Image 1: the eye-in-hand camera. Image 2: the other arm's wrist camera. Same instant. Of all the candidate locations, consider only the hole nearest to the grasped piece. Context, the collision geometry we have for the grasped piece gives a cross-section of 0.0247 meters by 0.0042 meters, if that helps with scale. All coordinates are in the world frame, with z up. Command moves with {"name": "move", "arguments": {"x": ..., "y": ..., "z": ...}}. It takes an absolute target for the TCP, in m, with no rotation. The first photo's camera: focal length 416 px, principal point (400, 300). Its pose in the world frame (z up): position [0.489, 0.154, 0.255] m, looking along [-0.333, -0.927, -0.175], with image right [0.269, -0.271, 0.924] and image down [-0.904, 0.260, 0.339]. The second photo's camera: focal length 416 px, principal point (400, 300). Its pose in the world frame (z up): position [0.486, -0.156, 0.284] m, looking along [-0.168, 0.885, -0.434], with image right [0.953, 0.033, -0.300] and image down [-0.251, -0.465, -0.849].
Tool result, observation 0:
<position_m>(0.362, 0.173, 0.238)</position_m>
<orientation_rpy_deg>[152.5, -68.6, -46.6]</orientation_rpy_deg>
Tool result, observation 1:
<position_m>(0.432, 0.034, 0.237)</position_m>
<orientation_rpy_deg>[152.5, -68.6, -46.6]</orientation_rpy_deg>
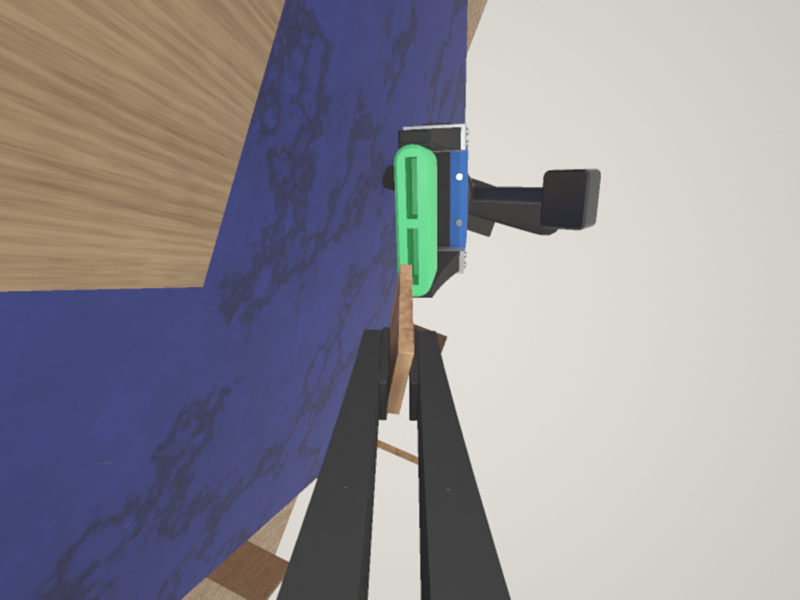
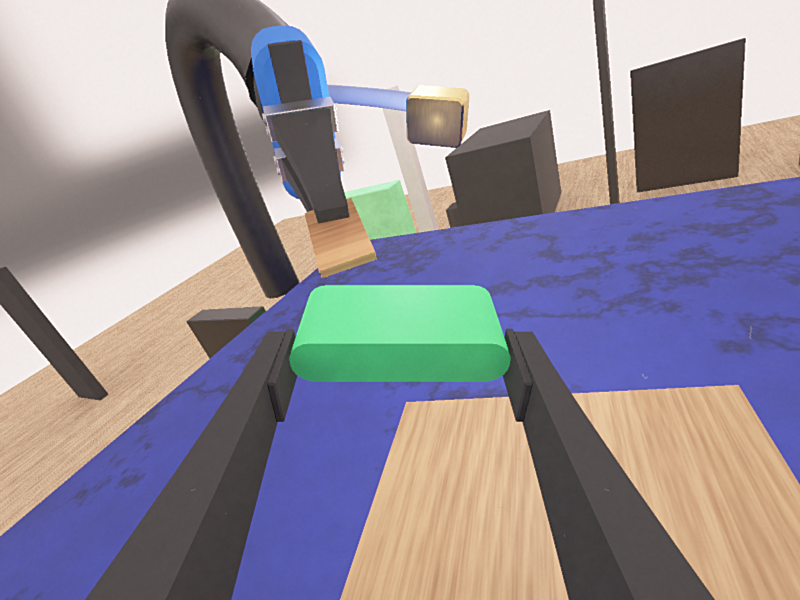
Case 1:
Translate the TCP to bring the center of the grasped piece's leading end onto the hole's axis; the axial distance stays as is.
{"name": "move", "arguments": {"x": 0.439, "y": 0.034, "z": 0.235}}

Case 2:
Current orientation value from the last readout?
[152.5, -68.6, -46.6]

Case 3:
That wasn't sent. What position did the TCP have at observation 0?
(0.362, 0.173, 0.238)

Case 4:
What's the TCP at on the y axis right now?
0.034

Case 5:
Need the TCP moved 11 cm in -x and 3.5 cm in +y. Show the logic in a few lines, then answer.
Now at (0.432, 0.034, 0.237)
Move by (-0.110, 0.035, 0.000)
x: 0.432 - 0.110 = 0.322
y: 0.034 + 0.035 = 0.069
z: 0.237 + 0.000 = 0.237
Answer: {"name": "move", "arguments": {"x": 0.322, "y": 0.069, "z": 0.237}}
